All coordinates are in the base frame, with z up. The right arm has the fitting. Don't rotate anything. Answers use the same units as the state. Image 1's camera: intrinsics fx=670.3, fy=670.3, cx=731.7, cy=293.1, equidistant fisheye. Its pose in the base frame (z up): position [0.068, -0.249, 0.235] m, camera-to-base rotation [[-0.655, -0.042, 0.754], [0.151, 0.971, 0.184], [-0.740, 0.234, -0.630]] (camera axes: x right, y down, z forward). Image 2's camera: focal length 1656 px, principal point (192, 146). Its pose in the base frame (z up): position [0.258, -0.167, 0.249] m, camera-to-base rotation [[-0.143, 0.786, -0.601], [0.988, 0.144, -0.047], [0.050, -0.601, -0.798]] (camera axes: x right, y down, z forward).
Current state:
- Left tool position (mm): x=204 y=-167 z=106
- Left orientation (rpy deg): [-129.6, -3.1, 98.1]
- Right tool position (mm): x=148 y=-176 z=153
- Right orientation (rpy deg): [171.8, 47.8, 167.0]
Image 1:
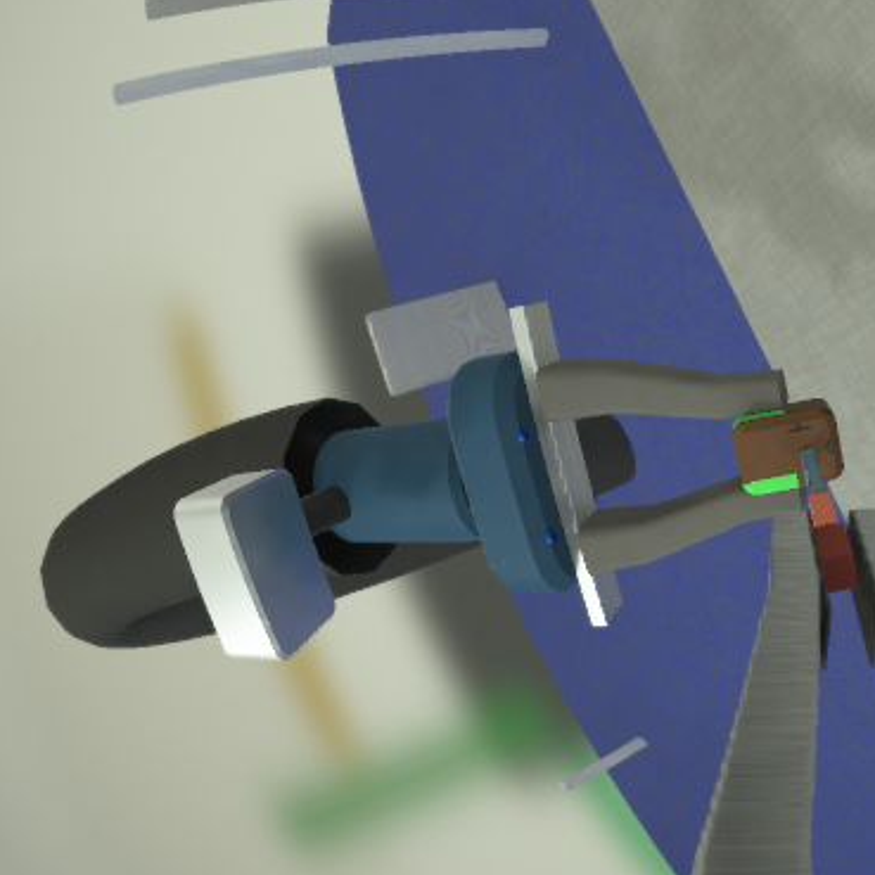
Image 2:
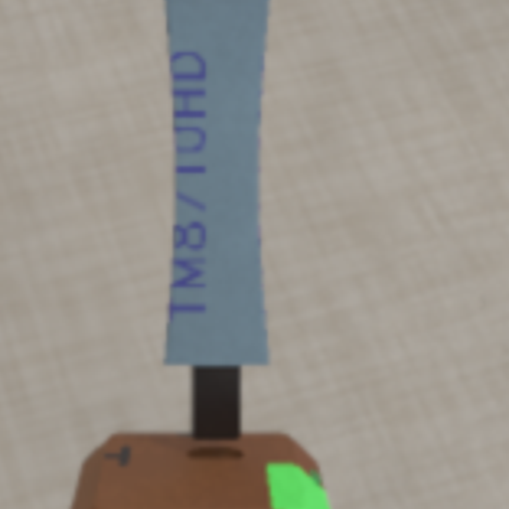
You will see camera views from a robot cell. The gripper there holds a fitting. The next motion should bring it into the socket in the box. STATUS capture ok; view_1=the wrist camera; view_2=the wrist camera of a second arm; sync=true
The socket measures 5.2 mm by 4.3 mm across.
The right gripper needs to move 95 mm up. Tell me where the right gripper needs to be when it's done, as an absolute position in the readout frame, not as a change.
x=148 y=-176 z=248
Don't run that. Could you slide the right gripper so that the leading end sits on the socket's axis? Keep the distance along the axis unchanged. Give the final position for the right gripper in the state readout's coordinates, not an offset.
x=148 y=-176 z=153
